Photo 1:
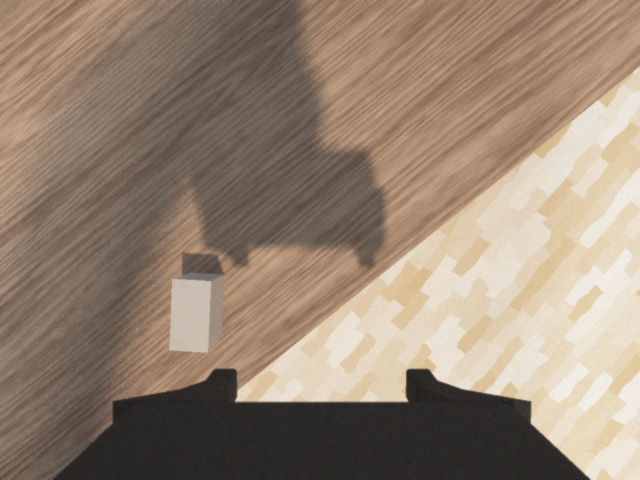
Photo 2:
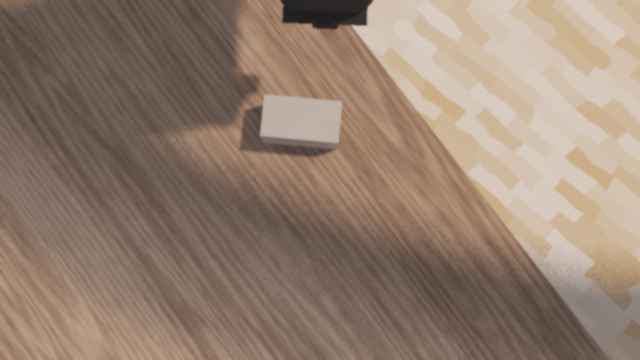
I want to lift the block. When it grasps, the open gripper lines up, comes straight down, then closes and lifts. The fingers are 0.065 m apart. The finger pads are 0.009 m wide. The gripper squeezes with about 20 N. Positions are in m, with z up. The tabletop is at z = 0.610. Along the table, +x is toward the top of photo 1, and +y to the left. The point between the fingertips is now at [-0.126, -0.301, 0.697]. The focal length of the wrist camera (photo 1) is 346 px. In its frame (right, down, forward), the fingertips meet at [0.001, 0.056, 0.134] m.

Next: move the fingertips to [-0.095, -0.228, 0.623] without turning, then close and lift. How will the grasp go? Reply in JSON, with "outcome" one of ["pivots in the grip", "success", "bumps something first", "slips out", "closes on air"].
{"outcome": "success"}

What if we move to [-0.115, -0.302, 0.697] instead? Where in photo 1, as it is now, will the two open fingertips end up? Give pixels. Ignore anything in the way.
[241, 354] and [409, 354]

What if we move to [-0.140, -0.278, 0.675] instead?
[199, 392] and [344, 392]
